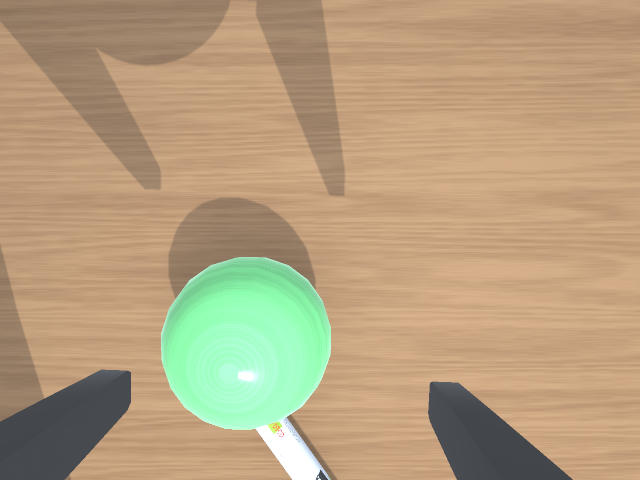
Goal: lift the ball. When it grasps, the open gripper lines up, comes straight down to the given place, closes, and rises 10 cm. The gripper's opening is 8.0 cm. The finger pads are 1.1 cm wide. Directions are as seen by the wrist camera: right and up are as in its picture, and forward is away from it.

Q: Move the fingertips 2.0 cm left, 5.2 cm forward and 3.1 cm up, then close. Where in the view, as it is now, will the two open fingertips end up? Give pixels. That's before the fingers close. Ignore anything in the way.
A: (144, 260) and (341, 267)

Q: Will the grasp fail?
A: Yes

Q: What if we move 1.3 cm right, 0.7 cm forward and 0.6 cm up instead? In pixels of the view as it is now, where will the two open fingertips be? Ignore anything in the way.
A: (187, 355) and (465, 365)
